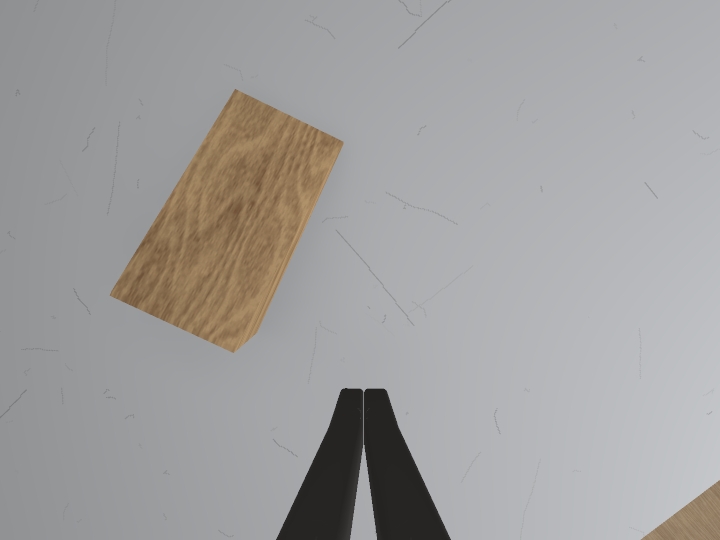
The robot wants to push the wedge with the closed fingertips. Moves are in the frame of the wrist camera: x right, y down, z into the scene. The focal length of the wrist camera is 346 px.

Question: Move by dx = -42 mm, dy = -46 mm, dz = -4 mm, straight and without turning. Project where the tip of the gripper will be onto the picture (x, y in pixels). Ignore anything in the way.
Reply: (255, 285)

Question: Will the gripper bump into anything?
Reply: Yes.
